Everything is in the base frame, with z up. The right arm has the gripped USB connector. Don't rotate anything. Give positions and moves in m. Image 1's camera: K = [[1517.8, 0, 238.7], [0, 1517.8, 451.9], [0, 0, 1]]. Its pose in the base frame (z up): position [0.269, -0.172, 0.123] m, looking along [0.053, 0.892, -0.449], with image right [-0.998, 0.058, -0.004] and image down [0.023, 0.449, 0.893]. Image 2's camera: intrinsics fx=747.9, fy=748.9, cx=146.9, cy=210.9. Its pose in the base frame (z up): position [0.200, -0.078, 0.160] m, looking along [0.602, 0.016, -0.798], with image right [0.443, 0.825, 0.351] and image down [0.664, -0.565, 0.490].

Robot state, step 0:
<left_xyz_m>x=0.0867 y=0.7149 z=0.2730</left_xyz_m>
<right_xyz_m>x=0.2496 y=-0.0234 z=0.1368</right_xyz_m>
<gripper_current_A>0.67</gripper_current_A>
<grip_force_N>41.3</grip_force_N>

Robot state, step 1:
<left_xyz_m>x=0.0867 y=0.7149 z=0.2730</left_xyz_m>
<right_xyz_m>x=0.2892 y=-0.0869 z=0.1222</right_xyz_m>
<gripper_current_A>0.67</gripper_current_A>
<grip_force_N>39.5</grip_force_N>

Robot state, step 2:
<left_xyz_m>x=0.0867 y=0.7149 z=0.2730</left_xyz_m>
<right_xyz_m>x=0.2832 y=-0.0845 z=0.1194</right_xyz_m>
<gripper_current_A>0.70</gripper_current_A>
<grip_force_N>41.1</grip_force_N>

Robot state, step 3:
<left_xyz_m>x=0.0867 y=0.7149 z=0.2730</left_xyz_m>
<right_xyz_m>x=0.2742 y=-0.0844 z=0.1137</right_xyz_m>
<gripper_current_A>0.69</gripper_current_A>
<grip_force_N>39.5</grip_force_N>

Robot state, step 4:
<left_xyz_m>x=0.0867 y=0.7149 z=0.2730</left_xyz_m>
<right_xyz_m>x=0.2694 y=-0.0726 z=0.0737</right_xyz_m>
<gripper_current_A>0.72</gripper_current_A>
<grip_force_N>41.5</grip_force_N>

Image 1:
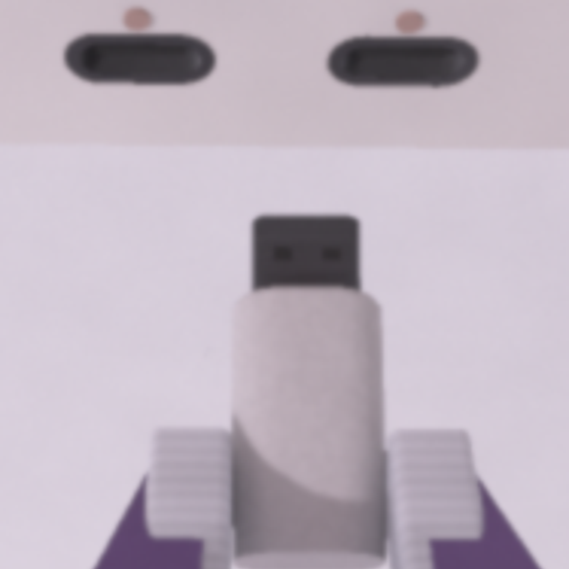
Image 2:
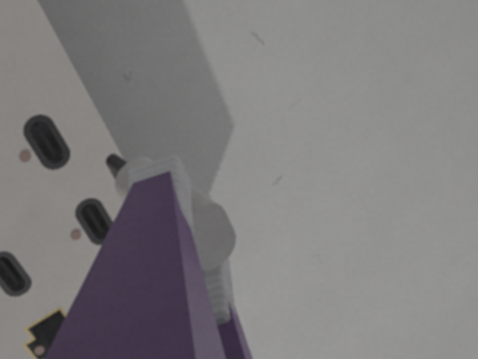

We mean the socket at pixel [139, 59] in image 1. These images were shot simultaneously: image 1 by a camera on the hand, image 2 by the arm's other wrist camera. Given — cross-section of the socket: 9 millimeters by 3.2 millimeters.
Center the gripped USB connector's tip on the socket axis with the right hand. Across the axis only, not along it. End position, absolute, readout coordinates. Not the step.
x=0.2814 y=-0.0811 z=0.0737
